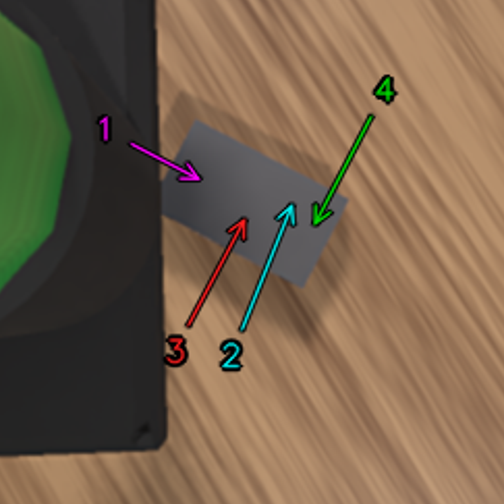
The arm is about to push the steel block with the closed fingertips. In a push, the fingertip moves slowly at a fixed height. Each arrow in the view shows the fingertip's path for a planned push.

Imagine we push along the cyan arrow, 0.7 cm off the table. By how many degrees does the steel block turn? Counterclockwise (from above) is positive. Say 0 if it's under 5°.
43
